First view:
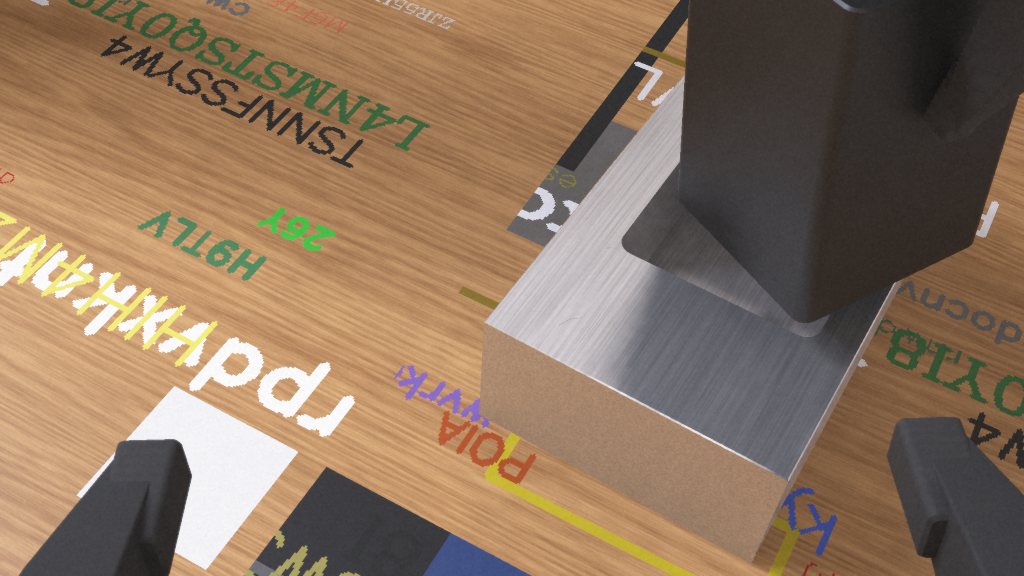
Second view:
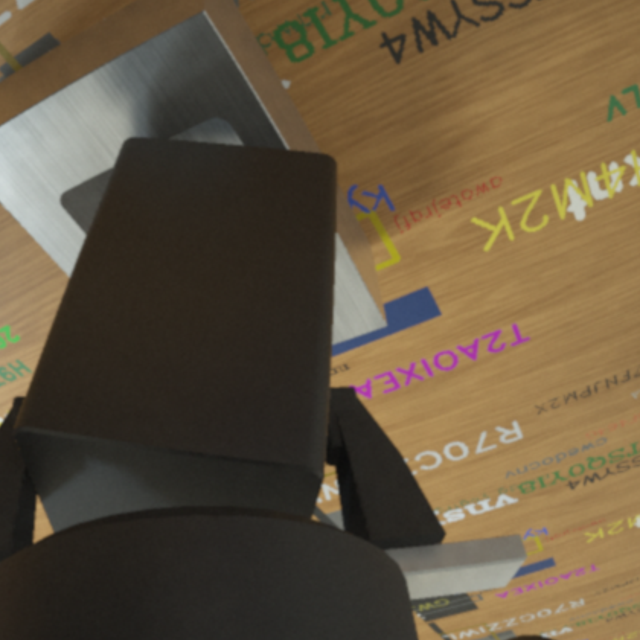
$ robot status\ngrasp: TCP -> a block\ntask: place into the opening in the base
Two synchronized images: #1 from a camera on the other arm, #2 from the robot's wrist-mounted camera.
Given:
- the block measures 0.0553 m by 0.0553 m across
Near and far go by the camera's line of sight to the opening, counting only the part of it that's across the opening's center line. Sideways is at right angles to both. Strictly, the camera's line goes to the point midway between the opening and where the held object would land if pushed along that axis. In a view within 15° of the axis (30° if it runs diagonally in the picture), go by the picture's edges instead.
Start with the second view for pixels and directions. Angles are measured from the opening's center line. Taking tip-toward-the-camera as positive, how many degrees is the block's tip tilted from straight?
4 degrees
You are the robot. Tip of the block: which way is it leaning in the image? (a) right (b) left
a
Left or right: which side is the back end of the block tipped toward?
Left
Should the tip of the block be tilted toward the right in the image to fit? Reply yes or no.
no
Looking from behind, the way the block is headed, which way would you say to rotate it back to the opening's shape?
Counterclockwise.
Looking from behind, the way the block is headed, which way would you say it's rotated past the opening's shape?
Clockwise.
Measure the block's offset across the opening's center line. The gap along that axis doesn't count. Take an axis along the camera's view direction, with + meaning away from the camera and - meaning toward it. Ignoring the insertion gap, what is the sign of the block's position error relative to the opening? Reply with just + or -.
-
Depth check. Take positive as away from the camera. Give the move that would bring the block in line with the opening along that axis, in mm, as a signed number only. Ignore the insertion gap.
+9.5
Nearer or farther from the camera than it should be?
nearer
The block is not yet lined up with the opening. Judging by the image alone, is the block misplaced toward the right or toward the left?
Toward the right
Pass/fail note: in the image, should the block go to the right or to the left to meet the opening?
To the left
